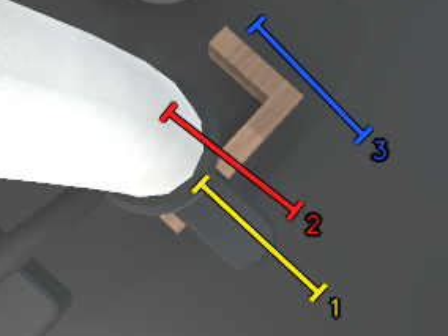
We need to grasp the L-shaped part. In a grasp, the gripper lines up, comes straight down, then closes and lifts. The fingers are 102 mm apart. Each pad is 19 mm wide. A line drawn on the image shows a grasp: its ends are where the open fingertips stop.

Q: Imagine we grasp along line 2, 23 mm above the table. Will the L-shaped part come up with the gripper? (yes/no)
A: yes
